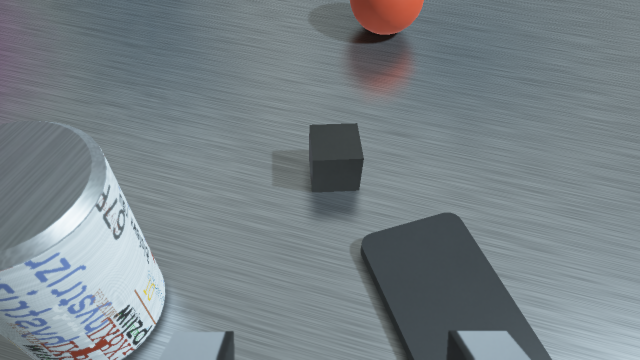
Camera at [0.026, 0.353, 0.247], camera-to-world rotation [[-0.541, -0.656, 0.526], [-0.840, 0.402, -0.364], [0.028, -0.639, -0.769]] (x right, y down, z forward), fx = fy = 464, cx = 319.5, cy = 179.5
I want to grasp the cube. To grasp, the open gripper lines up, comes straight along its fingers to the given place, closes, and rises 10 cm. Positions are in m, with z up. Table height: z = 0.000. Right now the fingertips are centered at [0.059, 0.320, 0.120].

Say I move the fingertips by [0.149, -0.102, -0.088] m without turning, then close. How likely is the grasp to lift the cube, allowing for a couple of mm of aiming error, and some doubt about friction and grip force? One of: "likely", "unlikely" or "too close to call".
too close to call
